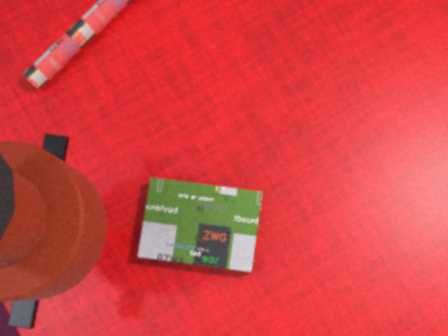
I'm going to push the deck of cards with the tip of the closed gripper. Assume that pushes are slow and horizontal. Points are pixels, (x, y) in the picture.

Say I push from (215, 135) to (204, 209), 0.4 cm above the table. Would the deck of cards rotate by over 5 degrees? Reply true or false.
false
